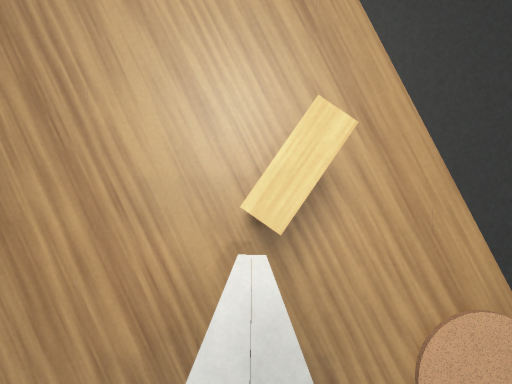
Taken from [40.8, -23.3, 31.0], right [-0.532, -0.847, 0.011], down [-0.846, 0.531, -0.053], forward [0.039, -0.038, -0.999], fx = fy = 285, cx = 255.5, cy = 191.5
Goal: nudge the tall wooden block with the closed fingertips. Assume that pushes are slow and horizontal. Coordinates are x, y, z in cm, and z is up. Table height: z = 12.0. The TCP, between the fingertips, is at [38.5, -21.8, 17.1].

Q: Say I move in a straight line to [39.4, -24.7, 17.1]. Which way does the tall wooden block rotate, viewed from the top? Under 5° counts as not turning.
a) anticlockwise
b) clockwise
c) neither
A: a

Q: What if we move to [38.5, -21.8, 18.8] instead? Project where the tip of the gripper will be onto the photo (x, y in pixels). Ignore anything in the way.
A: [251, 274]

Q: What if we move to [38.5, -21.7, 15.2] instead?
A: [249, 259]

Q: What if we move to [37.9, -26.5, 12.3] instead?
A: [317, 218]

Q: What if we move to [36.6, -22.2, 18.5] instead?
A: [284, 304]

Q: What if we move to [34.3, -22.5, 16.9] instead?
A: [310, 330]

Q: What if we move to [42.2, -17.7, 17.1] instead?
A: [138, 245]
